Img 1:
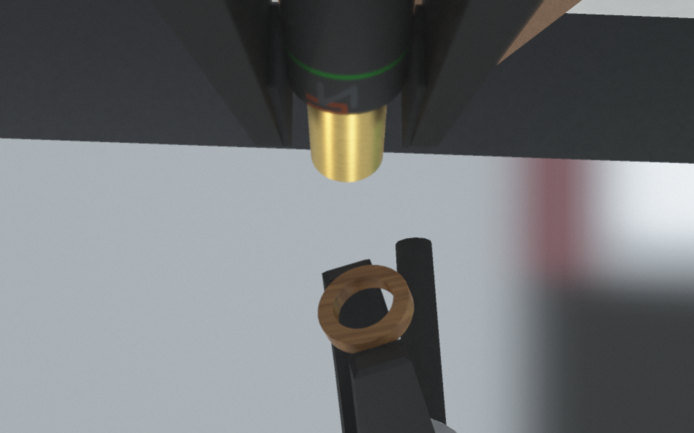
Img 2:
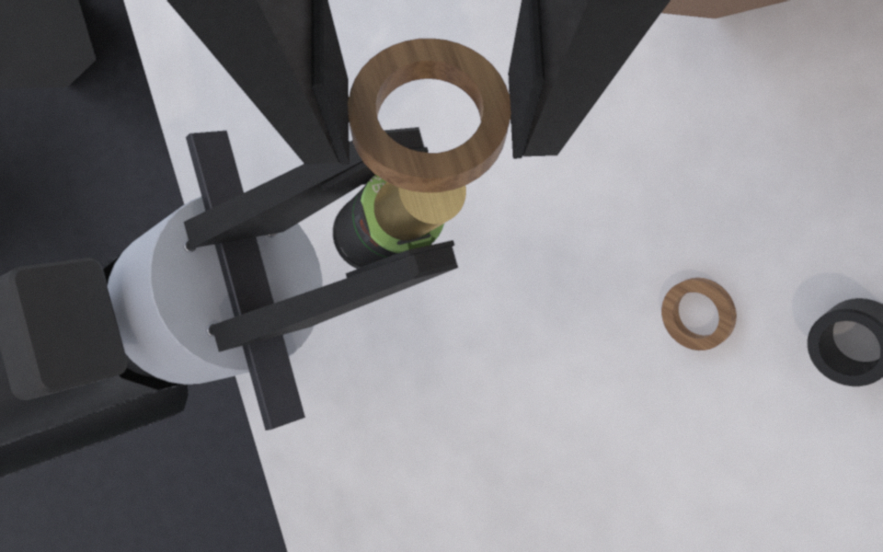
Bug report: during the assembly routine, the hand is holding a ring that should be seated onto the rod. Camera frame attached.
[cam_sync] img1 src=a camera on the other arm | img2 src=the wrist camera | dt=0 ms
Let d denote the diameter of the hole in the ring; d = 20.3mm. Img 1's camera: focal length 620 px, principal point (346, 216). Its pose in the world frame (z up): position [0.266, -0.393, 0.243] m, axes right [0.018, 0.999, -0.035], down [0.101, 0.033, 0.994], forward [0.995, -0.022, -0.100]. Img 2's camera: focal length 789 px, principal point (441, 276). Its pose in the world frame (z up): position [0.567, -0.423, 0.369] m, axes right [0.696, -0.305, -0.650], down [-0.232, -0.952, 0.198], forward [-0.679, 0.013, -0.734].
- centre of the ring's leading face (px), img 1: (362, 301)
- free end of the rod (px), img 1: (346, 153)
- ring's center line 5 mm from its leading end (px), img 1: (366, 310)
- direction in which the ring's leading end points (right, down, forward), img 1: [-0.31, -0.67, -0.67]
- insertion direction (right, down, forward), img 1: [0.00, -0.55, -0.83]
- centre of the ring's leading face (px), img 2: (429, 122)
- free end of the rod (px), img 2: (432, 188)
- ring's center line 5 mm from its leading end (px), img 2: (429, 108)
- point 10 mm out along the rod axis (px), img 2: (444, 180)
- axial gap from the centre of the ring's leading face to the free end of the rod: 54.0 mm
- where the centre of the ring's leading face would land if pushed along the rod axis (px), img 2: (367, 184)
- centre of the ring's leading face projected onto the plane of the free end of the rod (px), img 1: (367, 206)
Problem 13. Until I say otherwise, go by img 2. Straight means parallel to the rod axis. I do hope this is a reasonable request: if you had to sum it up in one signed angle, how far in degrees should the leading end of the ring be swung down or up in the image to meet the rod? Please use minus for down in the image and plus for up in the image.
+13.9°
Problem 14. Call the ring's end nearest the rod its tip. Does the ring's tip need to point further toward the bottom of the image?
No
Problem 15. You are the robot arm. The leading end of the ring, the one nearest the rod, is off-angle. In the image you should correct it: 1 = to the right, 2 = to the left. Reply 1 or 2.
2
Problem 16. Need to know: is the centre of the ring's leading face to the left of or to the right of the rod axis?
left
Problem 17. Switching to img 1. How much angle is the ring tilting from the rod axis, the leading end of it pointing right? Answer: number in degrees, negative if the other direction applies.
-18.1
